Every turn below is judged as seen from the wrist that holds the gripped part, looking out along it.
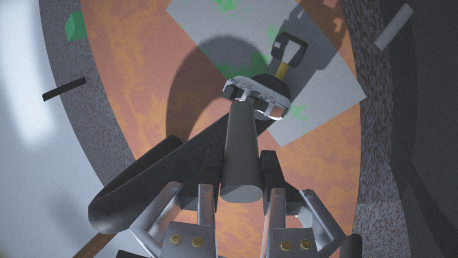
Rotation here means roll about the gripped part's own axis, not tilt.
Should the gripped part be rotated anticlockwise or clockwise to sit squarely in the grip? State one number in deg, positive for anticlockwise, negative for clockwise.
-5
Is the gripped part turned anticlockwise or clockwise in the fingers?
Anticlockwise
